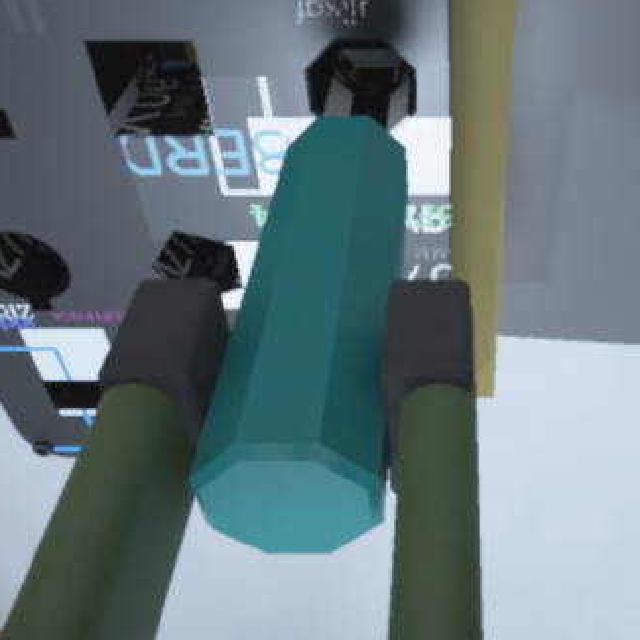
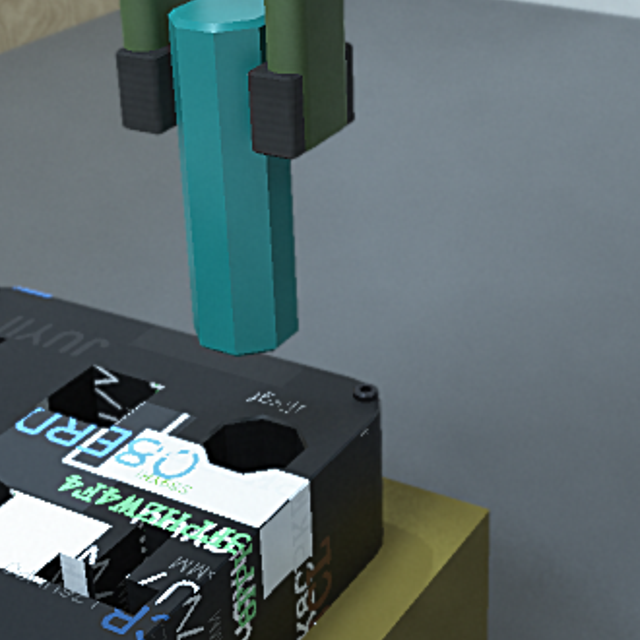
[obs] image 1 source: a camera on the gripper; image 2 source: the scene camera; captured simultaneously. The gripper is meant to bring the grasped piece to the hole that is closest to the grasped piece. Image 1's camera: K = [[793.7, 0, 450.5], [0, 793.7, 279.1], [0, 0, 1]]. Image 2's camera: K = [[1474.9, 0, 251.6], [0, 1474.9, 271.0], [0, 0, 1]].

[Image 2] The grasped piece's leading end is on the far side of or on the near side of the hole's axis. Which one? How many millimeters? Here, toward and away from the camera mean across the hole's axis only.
0.0 mm

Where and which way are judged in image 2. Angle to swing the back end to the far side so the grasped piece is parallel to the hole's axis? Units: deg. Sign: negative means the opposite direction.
0
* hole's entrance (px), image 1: (362, 90)
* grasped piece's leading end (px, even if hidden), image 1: (349, 164)
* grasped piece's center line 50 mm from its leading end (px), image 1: (305, 413)
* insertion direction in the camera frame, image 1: [0.00, -0.66, 0.75]
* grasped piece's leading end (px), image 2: (246, 333)
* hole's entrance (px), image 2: (253, 443)
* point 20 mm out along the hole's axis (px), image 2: (247, 353)
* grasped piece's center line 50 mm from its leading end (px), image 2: (229, 77)
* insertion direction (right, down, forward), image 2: [0.06, 0.90, 0.44]
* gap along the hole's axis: 24.2 mm
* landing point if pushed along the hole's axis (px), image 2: (253, 443)
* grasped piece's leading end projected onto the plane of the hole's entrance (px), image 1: (362, 90)

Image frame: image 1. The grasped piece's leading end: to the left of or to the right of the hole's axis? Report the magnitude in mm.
0.0 mm
